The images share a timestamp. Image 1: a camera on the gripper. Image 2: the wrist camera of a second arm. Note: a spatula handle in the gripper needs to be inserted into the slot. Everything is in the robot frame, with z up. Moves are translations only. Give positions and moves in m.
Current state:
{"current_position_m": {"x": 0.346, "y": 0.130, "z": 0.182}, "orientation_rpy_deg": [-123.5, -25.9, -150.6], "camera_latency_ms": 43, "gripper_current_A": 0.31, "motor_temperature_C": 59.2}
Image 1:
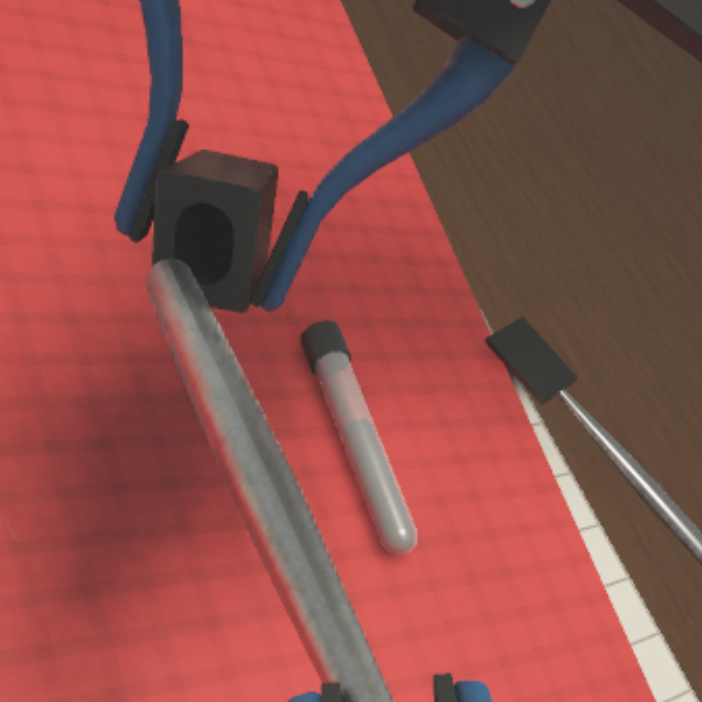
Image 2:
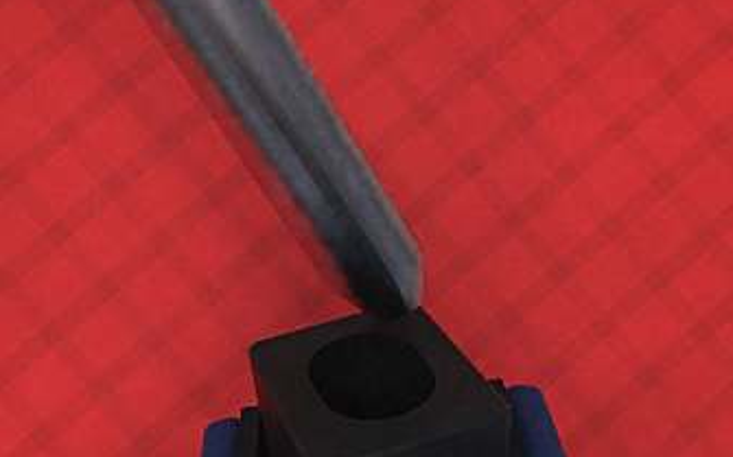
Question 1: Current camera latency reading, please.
43 ms
